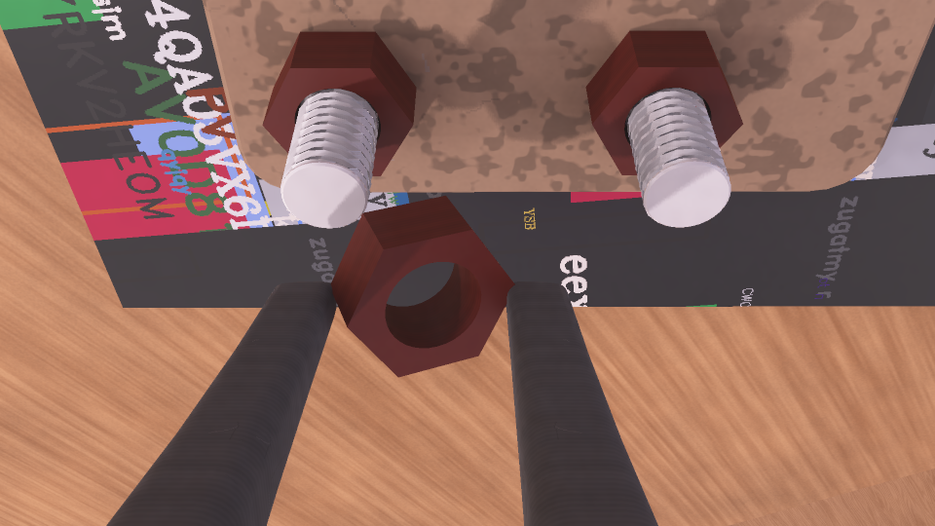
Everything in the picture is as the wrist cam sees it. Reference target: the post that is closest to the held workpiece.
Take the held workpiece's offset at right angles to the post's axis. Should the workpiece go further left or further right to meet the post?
left
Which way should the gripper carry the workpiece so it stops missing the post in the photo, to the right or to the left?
It should carry it to the left.
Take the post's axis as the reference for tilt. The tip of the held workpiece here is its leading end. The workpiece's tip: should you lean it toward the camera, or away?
toward
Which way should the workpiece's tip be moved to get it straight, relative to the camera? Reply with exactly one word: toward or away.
toward
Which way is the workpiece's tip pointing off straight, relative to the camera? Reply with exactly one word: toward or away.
away
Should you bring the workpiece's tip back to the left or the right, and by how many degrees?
The right, 18°
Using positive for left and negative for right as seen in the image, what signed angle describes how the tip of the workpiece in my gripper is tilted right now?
18°
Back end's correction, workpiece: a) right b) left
b
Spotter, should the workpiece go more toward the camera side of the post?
Yes
